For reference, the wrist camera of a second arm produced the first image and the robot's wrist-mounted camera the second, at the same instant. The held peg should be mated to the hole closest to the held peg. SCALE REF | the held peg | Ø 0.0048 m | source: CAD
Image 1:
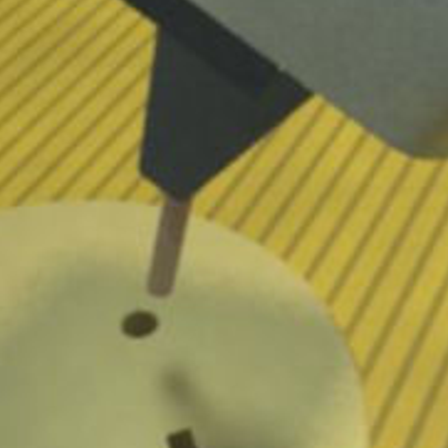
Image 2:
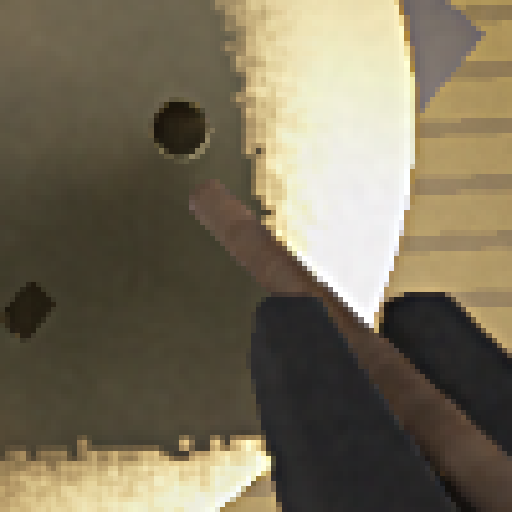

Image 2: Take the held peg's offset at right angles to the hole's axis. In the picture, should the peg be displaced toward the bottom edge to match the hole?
No
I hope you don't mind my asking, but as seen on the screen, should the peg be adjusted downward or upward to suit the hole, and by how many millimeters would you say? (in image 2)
Upward, 5.7 mm
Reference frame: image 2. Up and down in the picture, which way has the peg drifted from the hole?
Down
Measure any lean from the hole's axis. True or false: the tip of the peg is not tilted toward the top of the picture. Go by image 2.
False
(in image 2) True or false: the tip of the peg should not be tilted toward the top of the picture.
True
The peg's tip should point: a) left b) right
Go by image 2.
b
